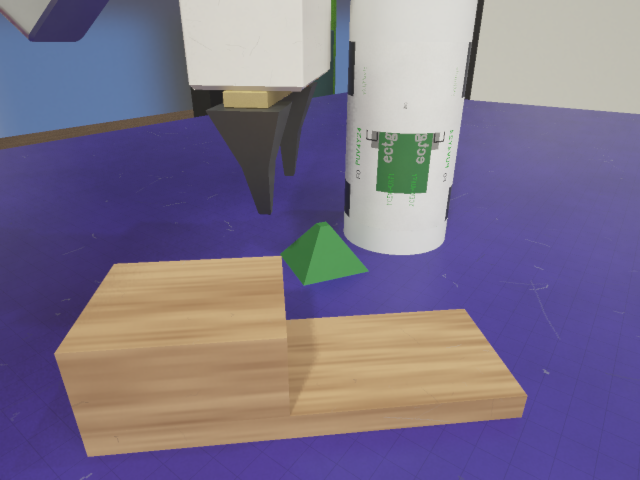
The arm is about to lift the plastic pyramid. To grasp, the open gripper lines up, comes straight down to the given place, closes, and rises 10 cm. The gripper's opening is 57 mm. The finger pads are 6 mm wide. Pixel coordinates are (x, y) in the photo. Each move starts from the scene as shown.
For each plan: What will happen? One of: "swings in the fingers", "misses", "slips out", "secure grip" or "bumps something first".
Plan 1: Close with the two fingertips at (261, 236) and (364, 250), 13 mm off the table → slips out
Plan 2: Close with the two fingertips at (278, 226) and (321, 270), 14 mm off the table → misses
